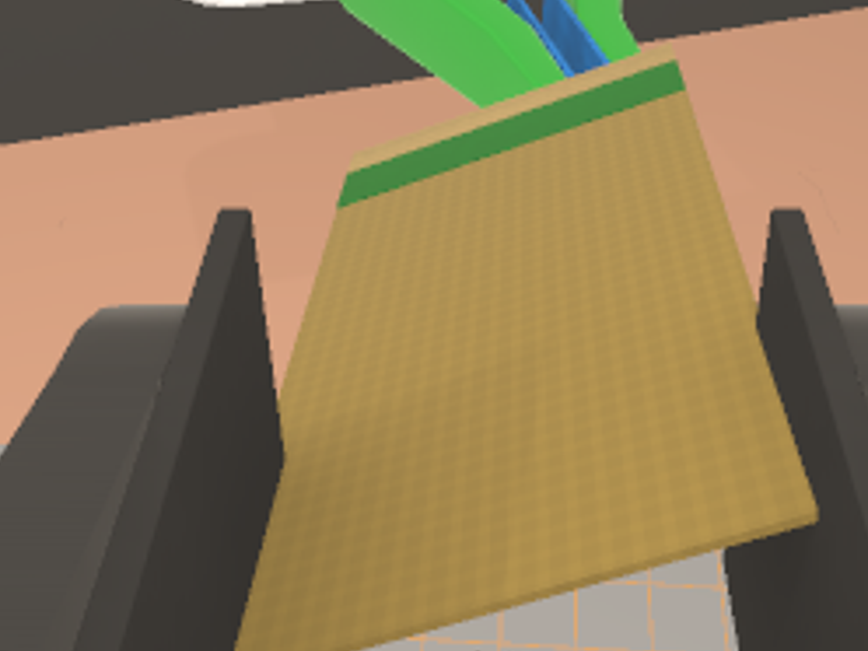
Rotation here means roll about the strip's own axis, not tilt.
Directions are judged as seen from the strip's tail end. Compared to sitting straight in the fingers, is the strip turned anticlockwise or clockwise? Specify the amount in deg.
anticlockwise, 21°
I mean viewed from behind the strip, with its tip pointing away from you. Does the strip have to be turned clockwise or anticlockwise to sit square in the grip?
clockwise
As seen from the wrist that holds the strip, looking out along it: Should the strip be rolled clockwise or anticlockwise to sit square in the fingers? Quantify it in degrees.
clockwise, 21°
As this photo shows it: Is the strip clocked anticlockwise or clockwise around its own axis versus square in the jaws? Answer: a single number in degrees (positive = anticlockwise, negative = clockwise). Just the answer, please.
+21
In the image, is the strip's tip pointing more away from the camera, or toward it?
away
